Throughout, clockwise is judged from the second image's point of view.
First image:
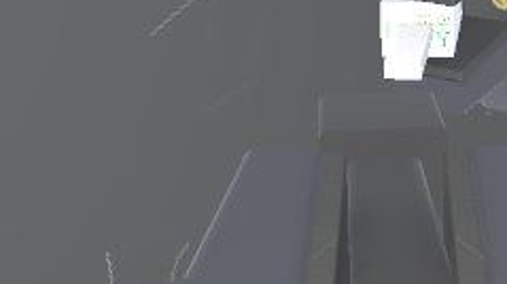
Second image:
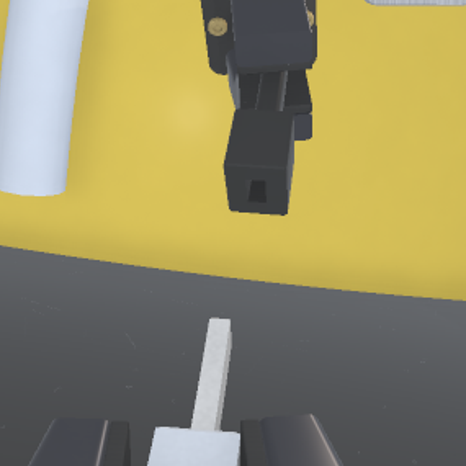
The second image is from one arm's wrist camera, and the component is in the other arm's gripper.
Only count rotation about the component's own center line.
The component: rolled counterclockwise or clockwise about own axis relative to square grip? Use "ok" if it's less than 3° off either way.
ok
